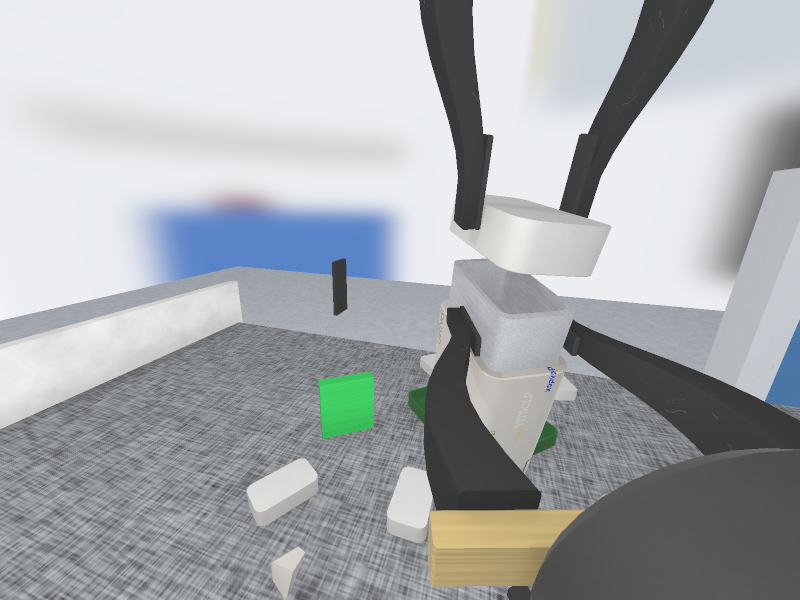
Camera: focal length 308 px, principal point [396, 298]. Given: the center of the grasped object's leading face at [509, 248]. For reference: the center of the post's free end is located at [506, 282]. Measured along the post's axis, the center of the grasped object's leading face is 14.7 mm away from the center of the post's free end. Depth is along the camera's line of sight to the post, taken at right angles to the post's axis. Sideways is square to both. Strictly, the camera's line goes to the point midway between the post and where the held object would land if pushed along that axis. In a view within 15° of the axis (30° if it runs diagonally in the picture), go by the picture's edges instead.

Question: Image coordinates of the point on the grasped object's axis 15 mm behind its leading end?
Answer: [519, 212]
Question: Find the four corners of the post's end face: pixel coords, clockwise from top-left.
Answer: [451, 260], [507, 257], [581, 313], [503, 320]
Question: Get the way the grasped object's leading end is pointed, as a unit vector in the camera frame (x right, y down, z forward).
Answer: [-0.12, 0.89, 0.43]
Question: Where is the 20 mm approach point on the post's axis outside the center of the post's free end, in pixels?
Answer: [516, 238]
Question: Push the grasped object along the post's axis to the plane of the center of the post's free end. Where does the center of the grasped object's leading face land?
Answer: [502, 279]
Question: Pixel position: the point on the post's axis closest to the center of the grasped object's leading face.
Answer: [513, 251]
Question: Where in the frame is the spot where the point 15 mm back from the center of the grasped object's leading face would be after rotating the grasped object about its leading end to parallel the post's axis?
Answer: [517, 212]
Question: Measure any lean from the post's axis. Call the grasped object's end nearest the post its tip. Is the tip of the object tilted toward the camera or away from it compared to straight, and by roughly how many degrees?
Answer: Toward the camera, 6°
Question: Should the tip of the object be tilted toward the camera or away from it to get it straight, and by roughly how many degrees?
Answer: Away from the camera, 6°
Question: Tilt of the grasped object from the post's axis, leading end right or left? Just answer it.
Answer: Left
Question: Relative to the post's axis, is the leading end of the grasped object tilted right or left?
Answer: Left
